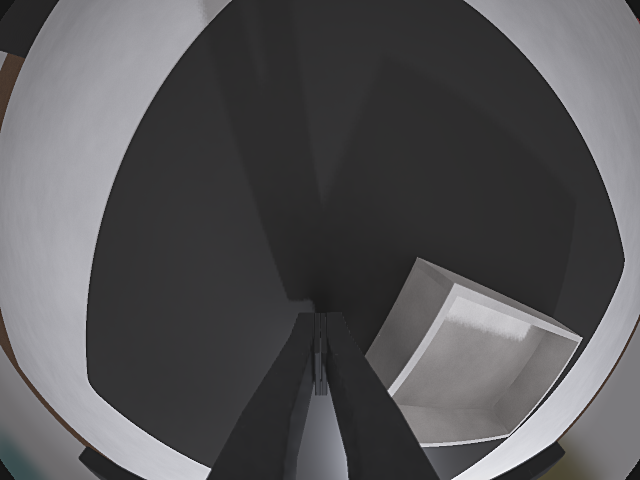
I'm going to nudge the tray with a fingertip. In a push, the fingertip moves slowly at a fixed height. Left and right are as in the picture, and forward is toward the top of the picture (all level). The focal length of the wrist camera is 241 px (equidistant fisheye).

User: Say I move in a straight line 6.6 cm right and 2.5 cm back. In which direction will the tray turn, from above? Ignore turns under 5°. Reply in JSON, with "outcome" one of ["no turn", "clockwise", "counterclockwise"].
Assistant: {"outcome": "no turn"}
